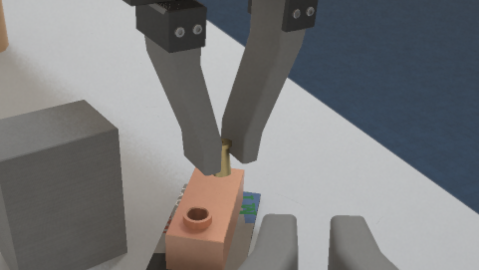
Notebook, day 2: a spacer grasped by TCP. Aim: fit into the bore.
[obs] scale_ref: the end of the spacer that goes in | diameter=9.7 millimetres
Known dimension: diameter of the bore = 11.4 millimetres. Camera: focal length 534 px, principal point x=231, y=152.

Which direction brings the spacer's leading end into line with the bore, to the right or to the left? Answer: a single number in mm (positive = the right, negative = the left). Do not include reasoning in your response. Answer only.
-12.7

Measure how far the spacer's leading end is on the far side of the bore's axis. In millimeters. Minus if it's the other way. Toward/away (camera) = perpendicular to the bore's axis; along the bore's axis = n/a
-0.5

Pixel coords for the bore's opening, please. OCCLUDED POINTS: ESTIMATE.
x=197, y=213

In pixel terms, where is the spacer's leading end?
x=222, y=173

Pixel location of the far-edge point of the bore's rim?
x=197, y=207

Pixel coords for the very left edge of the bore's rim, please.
x=187, y=213

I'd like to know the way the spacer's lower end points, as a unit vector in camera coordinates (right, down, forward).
[0.08, 0.94, 0.33]

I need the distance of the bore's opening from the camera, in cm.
29.7 cm

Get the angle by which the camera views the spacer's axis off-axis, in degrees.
68

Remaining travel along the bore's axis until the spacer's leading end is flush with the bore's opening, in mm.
26.8 mm

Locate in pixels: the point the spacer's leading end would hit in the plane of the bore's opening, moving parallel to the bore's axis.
x=220, y=214

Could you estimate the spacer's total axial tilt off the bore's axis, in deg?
13

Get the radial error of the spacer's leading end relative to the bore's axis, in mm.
12.7
